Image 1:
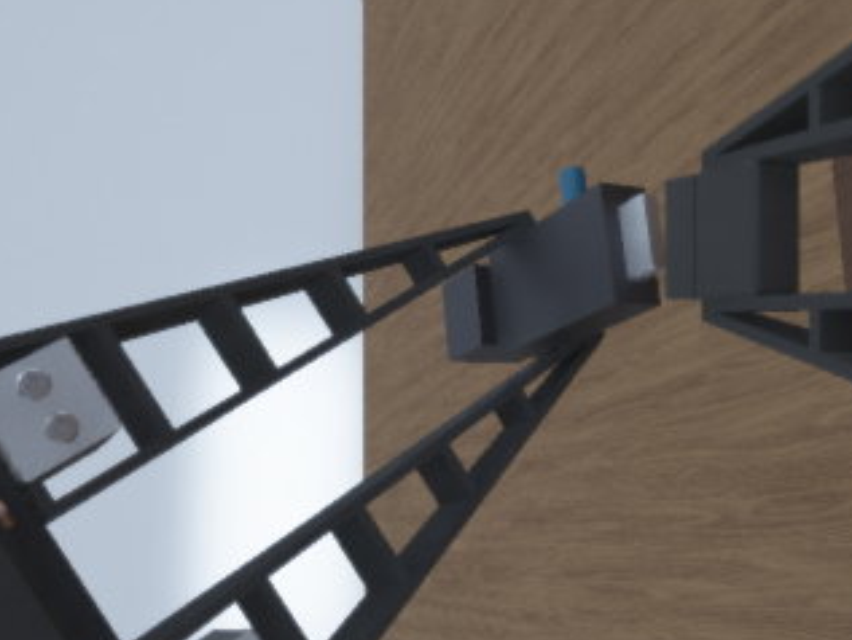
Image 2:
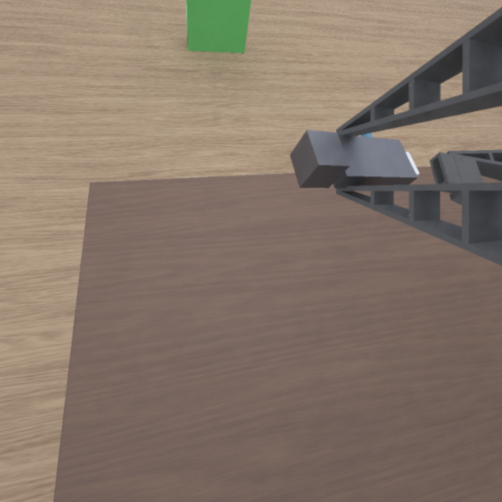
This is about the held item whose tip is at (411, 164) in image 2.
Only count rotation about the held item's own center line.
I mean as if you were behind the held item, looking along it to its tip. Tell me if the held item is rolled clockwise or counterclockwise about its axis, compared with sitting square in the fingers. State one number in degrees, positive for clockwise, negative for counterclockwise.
-31
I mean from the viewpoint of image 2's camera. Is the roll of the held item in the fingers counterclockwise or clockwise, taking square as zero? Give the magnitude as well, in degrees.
31 deg counterclockwise
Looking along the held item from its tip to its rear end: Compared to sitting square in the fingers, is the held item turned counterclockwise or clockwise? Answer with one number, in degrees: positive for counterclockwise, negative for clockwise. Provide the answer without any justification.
-31
